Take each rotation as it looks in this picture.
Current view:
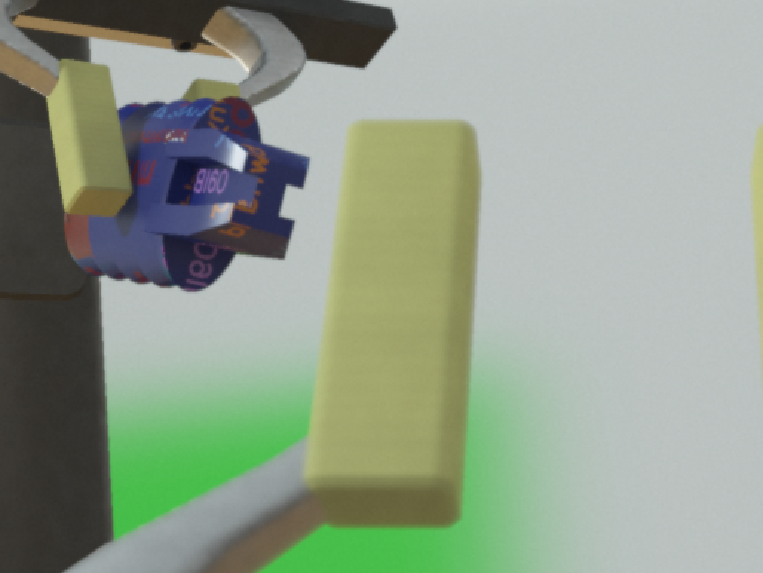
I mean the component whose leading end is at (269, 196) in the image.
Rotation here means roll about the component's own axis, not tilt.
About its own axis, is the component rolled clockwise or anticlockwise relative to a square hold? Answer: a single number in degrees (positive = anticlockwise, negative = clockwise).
-10
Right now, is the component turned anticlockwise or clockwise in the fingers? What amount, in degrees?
clockwise, 10 deg
